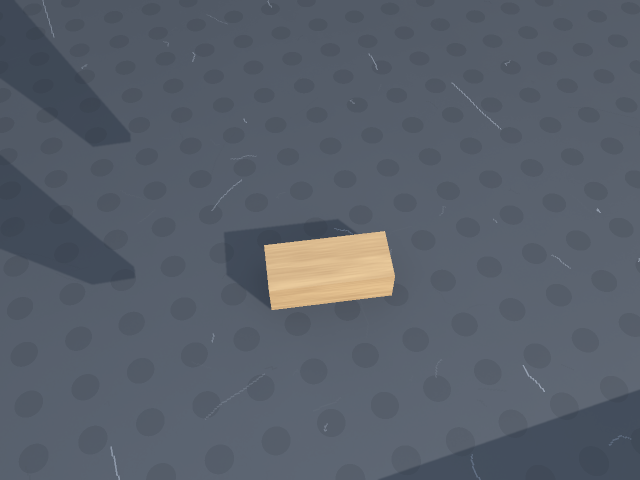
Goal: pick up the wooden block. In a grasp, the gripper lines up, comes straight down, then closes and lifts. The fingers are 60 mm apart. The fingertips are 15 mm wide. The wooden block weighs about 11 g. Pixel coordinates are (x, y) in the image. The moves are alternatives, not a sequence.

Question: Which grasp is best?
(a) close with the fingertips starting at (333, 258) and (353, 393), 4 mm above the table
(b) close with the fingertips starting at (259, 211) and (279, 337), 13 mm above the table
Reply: (b)

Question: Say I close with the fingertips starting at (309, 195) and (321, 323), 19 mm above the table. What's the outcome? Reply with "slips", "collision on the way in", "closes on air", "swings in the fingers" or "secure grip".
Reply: closes on air

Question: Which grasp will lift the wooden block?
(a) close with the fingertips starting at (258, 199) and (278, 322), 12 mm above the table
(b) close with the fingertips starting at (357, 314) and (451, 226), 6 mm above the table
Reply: (a)

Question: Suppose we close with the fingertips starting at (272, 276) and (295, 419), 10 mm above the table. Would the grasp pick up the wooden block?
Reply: No.

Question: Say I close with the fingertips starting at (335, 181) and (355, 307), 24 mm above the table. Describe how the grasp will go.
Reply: The fingers miss it, and close on air.
